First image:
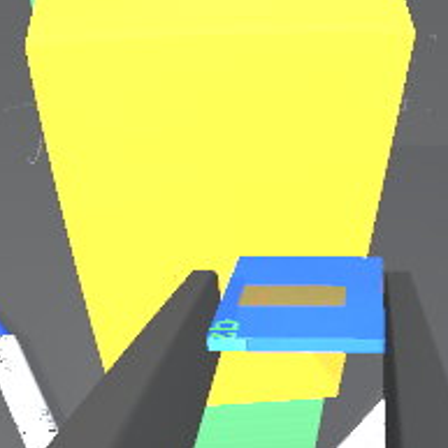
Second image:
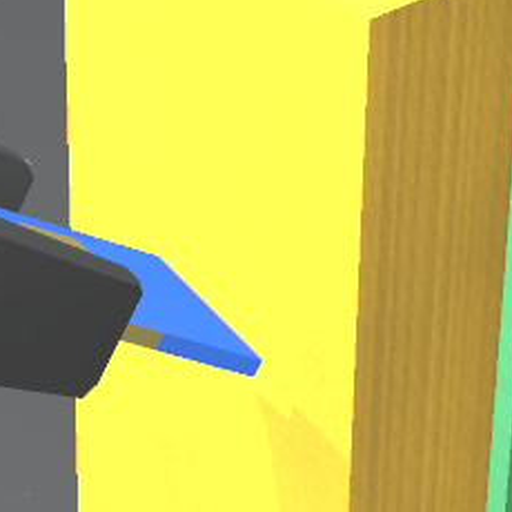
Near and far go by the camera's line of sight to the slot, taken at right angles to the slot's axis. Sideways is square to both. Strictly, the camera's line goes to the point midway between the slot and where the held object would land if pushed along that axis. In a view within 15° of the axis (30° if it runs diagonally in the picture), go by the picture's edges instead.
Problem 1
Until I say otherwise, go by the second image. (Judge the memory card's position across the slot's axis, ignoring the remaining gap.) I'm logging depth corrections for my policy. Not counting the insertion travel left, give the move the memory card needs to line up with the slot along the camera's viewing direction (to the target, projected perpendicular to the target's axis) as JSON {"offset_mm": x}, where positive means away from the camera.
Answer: {"offset_mm": 18.9}

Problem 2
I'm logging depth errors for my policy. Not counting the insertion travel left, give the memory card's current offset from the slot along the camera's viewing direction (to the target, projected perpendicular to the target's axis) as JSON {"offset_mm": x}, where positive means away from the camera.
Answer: {"offset_mm": -18.9}

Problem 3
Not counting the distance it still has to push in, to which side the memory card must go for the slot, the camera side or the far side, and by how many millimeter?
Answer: To the far side, 18.9 mm.

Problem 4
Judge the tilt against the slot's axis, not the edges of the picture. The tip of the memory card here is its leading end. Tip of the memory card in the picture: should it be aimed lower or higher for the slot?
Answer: higher

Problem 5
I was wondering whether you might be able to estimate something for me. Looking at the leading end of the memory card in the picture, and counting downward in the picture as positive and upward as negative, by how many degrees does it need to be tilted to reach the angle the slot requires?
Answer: -31°

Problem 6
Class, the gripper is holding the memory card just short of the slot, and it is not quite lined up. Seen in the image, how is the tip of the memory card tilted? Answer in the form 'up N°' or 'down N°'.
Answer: down 31°

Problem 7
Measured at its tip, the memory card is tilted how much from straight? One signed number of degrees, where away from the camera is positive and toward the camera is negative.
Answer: +16°

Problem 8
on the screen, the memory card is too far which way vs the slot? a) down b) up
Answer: b

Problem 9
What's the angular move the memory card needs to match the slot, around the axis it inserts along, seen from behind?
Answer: 4 degrees clockwise

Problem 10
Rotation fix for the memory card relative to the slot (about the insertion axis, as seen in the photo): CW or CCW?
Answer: CW

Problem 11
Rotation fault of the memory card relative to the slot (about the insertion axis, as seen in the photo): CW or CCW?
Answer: CCW
